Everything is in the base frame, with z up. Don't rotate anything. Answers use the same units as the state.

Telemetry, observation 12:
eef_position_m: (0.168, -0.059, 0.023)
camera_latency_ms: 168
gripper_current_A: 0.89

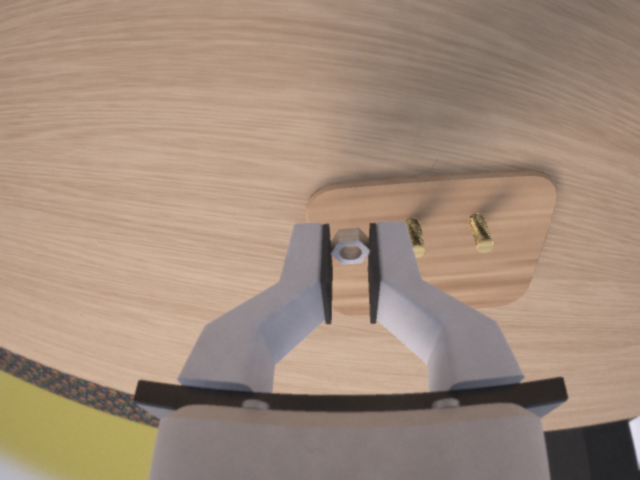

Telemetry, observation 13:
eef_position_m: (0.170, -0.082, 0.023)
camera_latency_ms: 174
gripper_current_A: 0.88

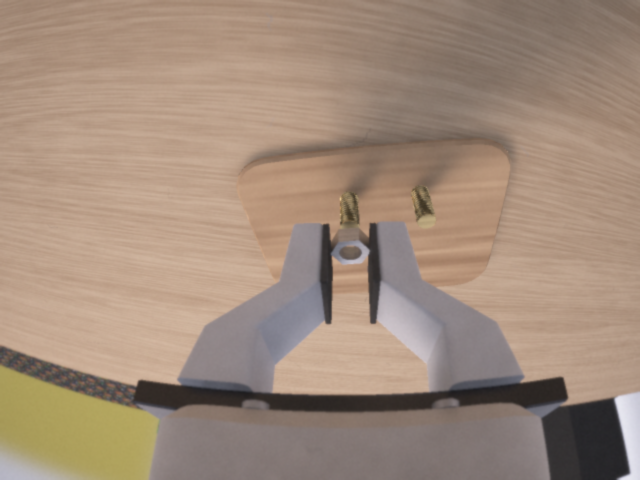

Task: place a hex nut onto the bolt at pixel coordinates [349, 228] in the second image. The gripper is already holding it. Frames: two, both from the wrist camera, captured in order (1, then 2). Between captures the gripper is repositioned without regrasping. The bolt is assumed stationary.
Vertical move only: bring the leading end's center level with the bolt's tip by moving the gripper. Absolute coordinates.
(0.170, -0.082, 0.019)
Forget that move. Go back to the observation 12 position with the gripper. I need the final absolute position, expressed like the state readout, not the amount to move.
(0.168, -0.059, 0.023)
